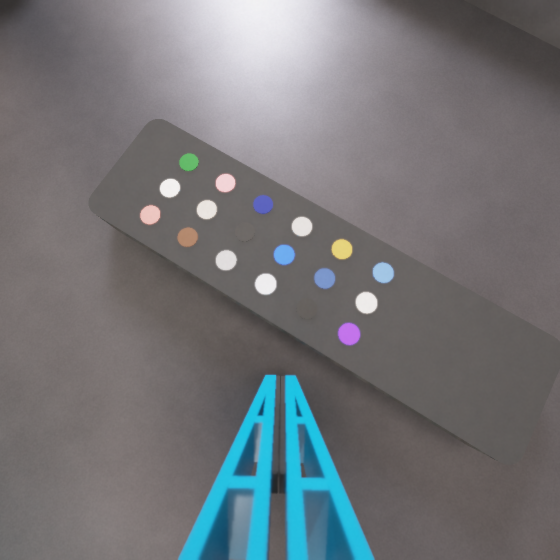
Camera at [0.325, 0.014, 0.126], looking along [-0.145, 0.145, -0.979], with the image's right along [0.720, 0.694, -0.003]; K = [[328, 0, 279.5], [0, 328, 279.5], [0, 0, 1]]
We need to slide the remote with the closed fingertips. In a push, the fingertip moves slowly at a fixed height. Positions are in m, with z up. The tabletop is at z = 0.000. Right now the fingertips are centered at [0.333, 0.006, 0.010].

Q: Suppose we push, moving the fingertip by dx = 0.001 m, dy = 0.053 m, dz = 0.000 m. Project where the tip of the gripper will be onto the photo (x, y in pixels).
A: [385, 275]

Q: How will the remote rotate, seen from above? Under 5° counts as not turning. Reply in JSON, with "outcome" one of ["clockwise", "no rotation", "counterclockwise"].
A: {"outcome": "counterclockwise"}
